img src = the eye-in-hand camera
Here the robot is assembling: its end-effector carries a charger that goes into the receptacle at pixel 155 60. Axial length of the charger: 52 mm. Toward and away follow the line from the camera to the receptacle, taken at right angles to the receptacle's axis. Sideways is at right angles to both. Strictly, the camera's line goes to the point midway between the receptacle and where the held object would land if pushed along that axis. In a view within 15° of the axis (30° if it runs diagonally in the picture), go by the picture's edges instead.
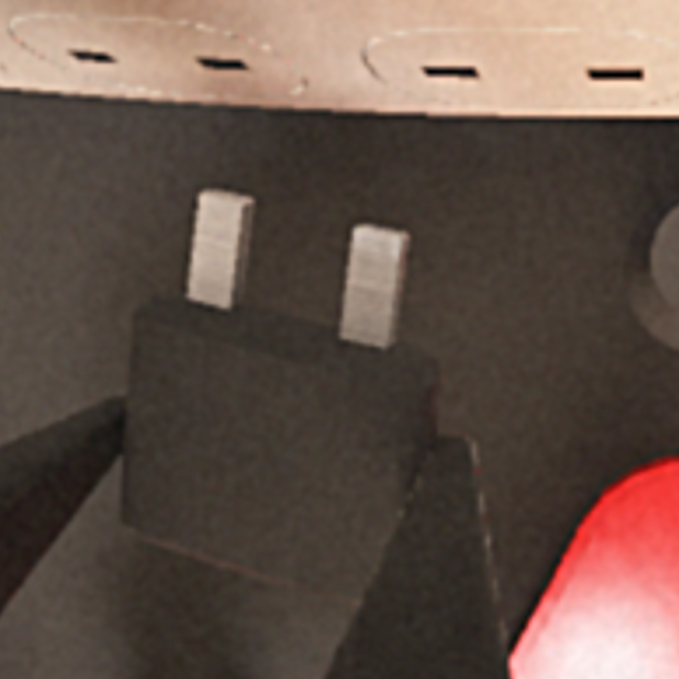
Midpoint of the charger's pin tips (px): [303, 212]
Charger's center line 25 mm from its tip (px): [281, 390]
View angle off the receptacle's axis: 75°
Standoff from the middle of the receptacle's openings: 20.1 mm
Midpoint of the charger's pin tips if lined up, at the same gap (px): [135, 197]
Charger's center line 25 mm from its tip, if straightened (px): [291, 401]
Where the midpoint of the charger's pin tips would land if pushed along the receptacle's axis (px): [317, 66]
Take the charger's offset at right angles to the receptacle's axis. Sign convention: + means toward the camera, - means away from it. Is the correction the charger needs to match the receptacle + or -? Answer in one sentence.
The correction is -.
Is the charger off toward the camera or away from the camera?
toward the camera
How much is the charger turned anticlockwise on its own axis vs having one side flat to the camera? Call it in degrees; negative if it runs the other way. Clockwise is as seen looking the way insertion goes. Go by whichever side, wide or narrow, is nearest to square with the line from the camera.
19
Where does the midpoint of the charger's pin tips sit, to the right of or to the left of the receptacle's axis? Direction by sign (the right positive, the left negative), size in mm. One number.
23.0
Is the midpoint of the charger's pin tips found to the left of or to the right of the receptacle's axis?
Right
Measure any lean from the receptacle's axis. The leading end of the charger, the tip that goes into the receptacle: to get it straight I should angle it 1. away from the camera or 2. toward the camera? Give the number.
1
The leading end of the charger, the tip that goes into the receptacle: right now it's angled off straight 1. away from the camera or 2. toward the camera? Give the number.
2
